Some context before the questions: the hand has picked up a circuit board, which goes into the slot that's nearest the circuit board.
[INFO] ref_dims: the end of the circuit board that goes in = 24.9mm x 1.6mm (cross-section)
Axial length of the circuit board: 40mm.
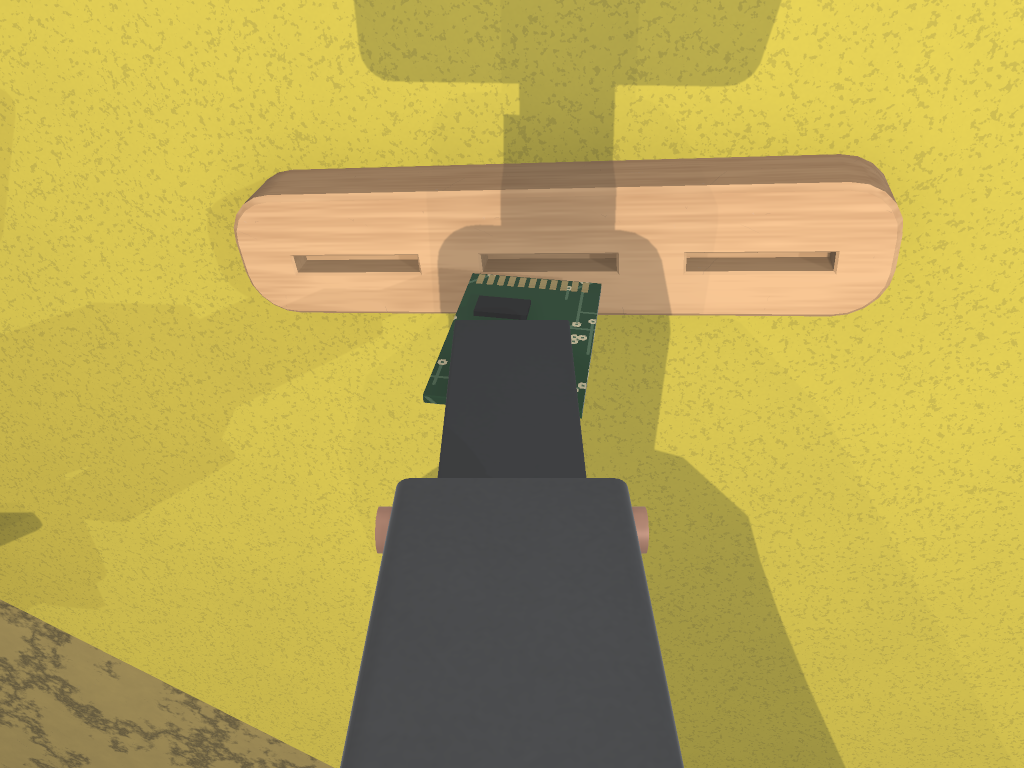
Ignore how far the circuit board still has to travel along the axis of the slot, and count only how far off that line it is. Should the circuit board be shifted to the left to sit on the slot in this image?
No
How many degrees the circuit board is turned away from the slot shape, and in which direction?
6° clockwise
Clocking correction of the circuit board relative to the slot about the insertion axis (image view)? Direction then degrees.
CCW 6 deg
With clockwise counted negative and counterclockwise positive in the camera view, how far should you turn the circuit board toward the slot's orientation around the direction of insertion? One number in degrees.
+6°
